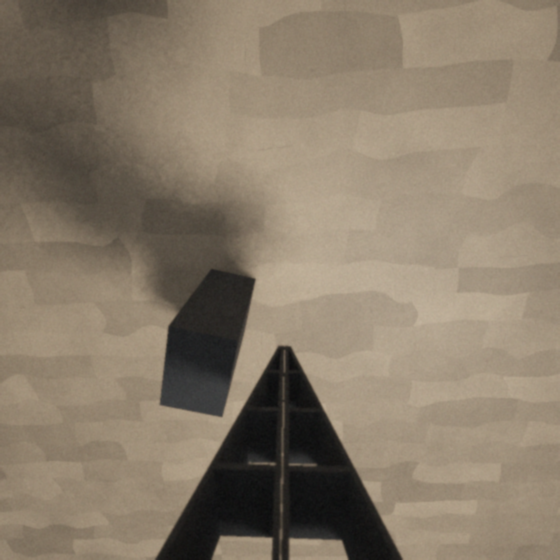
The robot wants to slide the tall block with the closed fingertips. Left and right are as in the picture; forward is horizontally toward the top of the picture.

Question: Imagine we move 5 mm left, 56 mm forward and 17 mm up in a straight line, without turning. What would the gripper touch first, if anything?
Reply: Nothing
